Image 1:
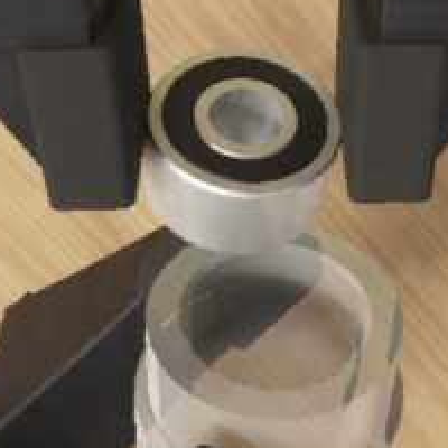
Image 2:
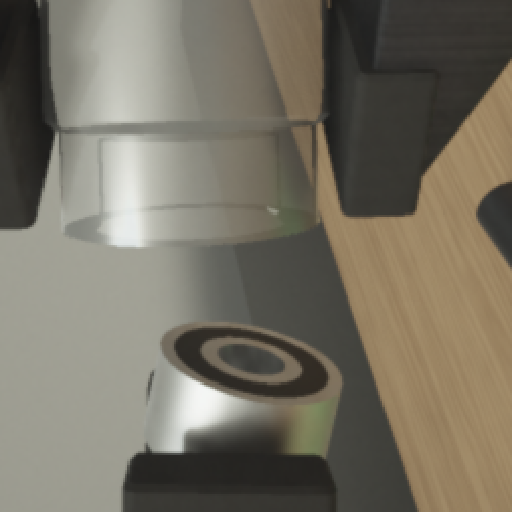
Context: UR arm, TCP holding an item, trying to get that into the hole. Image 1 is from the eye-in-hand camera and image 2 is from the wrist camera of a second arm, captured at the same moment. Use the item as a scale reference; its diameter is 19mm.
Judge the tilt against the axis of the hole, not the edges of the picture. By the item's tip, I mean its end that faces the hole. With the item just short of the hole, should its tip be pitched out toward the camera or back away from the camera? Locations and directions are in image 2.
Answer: Back away from the camera
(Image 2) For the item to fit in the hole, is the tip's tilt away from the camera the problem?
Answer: No
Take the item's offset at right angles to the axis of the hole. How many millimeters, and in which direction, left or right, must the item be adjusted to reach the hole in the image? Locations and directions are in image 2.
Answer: 5.9 mm, left
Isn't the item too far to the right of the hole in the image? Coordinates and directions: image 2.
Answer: Yes
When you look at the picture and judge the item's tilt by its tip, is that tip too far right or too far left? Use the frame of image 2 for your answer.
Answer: The tip is too far right.
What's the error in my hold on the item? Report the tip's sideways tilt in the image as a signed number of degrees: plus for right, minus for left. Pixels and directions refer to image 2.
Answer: 13°
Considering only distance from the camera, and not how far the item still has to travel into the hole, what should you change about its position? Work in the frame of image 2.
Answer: Move it farther from the camera
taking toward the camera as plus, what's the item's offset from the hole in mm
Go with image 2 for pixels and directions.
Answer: +4.5 mm
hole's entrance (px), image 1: [275, 309]
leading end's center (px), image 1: [236, 175]
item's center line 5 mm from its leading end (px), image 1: [241, 144]
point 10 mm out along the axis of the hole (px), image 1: [280, 240]
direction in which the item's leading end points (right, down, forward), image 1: [-0.16, 0.68, 0.71]
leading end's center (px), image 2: [251, 359]
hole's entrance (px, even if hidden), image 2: [191, 222]
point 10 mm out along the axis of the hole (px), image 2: [194, 314]
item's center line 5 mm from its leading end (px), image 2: [241, 405]
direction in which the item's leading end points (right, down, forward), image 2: [0.20, -0.98, -0.09]
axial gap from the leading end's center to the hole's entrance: 13.5 mm
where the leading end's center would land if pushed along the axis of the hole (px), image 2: [247, 227]
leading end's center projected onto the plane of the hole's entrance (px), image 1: [233, 270]
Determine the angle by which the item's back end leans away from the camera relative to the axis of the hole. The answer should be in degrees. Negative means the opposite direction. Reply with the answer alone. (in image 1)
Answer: -13
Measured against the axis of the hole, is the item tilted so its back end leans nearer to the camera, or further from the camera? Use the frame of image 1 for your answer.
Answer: nearer
